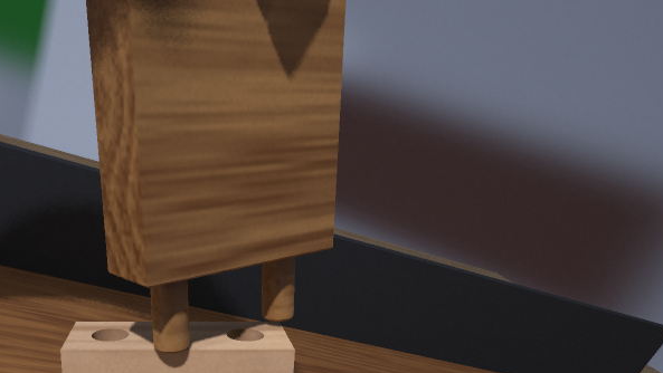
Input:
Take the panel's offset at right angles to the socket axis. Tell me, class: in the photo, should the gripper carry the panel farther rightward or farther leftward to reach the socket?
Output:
It should carry it farther leftward.
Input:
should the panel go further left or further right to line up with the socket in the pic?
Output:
further left
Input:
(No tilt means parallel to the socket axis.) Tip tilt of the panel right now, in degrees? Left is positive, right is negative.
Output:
-2°
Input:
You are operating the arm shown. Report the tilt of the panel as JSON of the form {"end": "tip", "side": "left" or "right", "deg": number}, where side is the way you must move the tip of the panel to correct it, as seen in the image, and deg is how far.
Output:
{"end": "tip", "side": "left", "deg": 2}
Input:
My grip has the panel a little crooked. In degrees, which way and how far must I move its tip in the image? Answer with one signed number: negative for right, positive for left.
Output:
2°
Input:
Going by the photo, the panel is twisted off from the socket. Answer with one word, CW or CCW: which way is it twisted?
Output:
CCW
